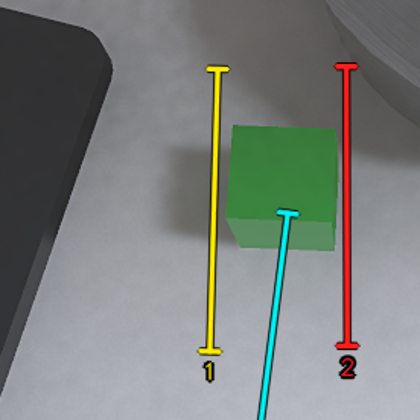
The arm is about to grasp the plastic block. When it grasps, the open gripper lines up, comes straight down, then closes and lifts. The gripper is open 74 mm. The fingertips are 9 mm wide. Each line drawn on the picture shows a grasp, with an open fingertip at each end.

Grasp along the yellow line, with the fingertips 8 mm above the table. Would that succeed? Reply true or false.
false
